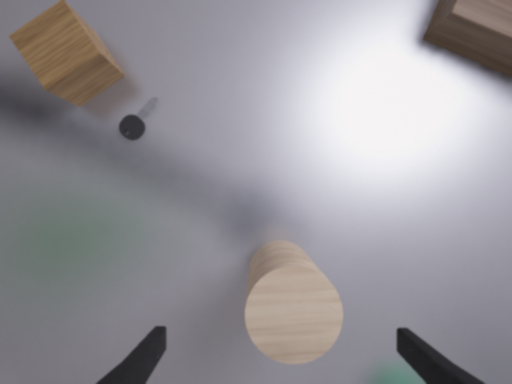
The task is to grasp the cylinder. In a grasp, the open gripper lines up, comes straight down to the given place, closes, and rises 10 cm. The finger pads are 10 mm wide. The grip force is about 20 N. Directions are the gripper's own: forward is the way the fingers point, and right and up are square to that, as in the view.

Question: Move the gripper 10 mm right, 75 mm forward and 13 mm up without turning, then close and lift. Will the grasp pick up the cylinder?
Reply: No

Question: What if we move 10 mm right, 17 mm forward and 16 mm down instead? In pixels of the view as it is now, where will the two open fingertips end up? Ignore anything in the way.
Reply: [199, 360] and [403, 361]

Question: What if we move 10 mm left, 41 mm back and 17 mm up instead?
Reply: [89, 337] and [423, 340]

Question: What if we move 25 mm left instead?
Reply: [100, 338] and [330, 339]

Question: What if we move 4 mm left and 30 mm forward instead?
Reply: [175, 311] and [361, 312]

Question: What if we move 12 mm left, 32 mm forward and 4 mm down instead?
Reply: [159, 318] and [343, 320]

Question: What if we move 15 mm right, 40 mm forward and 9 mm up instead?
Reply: [218, 286] and [394, 288]

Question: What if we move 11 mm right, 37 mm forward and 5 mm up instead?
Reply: [209, 296] and [387, 298]
